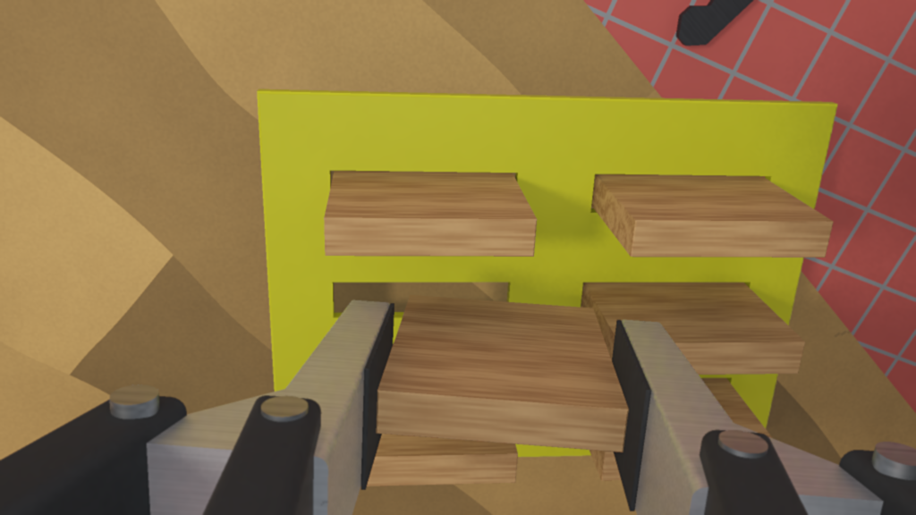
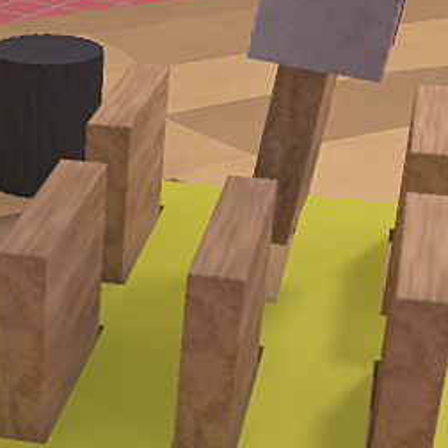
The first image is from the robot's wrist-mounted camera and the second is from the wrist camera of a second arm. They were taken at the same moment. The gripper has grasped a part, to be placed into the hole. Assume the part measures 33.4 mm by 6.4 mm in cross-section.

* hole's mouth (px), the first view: (421, 300)
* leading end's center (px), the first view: (499, 317)
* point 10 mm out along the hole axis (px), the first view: (424, 323)
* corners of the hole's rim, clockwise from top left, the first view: (332, 282), (510, 282), (507, 317), (333, 317)
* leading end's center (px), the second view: (276, 214)
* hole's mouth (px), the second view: (262, 255)
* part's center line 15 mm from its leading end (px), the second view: (300, 112)
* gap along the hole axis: 12.2 mm
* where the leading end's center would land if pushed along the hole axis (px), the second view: (267, 291)
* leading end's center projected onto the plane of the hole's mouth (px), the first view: (491, 289)
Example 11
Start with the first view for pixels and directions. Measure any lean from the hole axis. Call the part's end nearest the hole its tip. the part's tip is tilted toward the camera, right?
no
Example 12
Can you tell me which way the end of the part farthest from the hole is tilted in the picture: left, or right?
Left
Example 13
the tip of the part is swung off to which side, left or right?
right
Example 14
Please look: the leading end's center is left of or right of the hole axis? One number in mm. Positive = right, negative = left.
13.9
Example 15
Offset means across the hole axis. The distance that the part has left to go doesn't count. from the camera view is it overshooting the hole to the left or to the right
to the right
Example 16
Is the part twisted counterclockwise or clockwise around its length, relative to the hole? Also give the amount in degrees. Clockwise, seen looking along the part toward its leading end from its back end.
1° clockwise
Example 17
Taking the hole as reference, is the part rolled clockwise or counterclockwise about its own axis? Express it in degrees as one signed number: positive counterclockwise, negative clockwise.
-1
